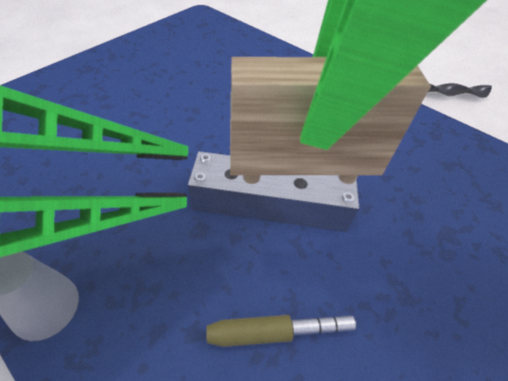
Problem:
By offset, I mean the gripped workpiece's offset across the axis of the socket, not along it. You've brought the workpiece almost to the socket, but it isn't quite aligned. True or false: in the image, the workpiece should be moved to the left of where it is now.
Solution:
True
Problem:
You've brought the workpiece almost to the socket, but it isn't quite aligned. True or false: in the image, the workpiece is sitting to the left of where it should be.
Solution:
False
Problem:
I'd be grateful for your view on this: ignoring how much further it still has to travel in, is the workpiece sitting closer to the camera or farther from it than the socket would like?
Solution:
closer
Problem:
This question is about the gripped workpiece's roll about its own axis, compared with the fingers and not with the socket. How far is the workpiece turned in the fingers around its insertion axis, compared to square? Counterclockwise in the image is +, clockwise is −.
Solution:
9.9°
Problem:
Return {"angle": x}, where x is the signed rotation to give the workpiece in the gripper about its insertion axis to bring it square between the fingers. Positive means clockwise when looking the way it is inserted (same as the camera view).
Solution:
{"angle": 9.9}
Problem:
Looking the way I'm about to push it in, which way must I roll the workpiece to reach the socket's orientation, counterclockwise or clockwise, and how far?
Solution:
Clockwise, 9.9°.
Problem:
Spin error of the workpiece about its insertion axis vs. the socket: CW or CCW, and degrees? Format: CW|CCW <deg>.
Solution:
CCW 9.9
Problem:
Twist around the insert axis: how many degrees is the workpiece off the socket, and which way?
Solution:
9.9°, counterclockwise
